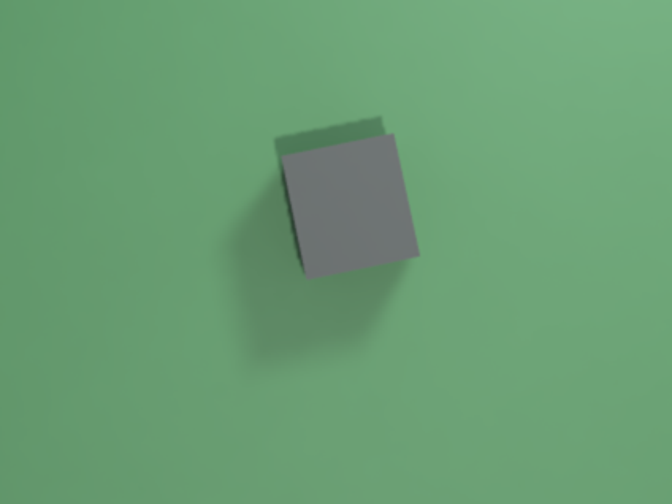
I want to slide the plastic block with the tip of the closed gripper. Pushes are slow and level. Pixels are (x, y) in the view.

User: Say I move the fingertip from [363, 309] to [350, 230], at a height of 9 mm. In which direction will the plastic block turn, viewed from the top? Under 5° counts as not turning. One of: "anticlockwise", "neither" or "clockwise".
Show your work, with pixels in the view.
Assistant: In the view, it goes mostly up.
The center of mass is at [348, 208].
The push's line passes through the center of mass.
Pushing up, through the center of mass, slides it with almost no turn.
Answer: neither
